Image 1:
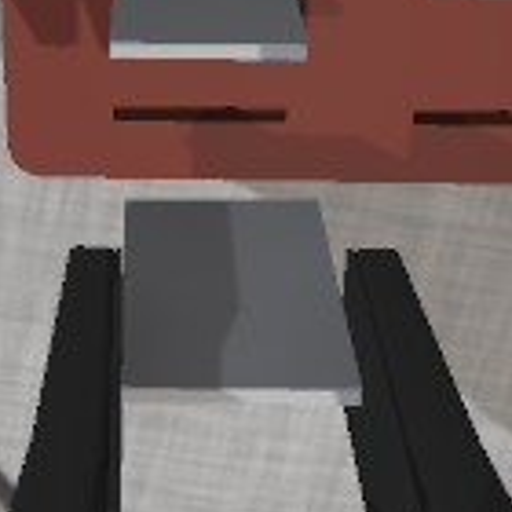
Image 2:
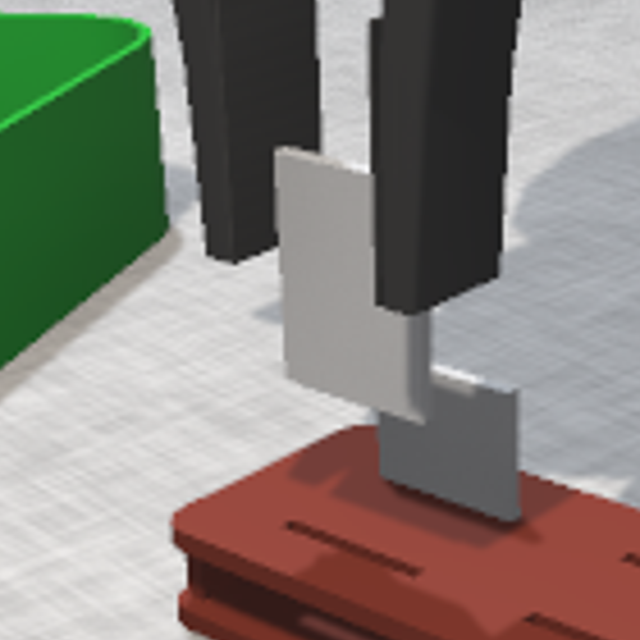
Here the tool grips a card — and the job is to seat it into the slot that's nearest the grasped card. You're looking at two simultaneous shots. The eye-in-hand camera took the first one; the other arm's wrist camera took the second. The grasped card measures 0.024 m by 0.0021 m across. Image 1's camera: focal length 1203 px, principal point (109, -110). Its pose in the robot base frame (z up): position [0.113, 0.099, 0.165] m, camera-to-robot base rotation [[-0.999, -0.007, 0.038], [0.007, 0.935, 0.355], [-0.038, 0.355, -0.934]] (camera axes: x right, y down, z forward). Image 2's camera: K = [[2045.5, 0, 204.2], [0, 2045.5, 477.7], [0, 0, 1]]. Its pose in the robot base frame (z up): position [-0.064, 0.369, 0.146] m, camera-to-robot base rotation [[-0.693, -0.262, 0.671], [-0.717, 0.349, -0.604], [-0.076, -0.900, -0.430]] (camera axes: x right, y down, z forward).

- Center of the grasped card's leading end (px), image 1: (221, 205)
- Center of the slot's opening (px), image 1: (200, 114)
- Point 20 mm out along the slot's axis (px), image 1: (205, 197)
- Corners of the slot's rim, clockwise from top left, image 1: (114, 105), (286, 107), (285, 123), (114, 120)
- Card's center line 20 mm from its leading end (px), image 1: (232, 315)
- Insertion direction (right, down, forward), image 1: [0.04, -0.36, 0.93]
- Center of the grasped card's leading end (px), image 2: (357, 399)
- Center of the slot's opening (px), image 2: (351, 547)
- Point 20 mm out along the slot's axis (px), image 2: (344, 413)
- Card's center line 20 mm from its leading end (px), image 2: (352, 255)
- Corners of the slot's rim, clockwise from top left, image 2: (280, 526), (293, 519), (426, 570), (413, 577)
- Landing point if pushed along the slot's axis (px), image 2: (364, 550)
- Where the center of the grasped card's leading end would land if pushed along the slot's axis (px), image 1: (213, 111)

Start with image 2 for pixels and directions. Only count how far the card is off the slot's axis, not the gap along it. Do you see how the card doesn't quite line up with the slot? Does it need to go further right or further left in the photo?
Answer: It needs to go further left.

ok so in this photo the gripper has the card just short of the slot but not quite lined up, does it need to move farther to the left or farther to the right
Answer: farther to the left

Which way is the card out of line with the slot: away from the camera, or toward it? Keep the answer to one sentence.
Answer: It is out of line toward the camera.

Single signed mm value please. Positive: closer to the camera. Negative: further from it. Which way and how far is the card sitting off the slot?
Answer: 0.9

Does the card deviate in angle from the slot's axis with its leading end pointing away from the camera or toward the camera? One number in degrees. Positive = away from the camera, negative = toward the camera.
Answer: 1

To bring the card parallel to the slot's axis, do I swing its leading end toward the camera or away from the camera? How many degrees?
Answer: 1 deg toward
